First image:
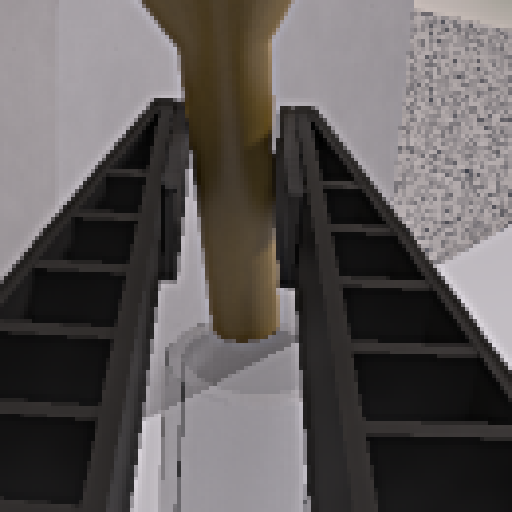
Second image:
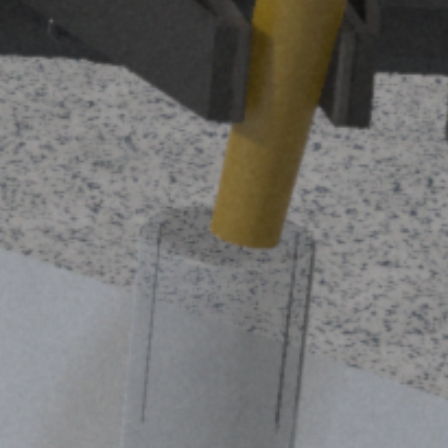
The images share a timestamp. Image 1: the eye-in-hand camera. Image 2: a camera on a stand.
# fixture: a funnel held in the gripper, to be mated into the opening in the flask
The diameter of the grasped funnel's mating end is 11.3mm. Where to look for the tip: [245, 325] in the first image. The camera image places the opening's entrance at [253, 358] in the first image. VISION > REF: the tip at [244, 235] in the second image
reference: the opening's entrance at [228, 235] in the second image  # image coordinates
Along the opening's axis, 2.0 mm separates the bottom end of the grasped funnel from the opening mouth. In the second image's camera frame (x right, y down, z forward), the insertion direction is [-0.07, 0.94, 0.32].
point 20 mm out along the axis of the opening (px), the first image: [264, 214]
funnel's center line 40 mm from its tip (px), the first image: [222, 27]
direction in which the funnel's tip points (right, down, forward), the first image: [0.09, 0.93, 0.36]
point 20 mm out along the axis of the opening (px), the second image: [243, 88]
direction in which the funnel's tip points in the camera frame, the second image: [-0.20, 0.93, 0.31]
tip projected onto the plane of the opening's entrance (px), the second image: [242, 250]
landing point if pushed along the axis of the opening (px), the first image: [244, 339]
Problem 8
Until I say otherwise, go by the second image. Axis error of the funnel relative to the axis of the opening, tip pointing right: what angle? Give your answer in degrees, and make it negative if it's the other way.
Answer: -7
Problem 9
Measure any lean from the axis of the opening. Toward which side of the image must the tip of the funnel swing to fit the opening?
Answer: Right
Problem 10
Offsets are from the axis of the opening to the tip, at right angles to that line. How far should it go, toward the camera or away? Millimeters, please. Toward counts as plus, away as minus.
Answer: -4.7 mm
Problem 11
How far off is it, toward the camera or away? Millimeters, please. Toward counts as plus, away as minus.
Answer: +4.7 mm
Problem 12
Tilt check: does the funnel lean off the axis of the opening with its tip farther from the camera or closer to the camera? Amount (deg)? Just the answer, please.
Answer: closer, 1 degree
